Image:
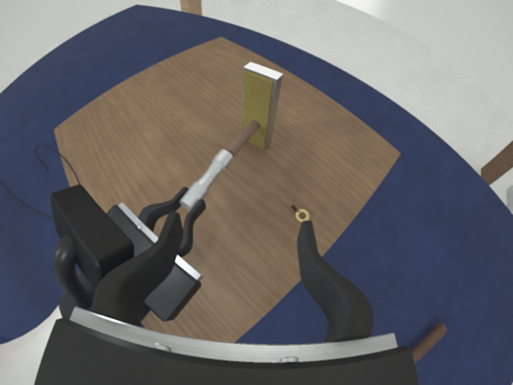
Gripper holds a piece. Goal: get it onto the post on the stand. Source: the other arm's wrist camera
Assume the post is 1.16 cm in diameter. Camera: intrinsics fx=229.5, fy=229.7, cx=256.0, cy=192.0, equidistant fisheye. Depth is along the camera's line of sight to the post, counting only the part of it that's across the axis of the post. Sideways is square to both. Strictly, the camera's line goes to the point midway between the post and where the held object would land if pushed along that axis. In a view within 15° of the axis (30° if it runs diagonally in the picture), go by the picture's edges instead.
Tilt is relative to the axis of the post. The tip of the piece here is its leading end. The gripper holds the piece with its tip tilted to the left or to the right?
The tip is tilted to the left.
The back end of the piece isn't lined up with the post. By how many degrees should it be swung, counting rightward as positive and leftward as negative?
-2°
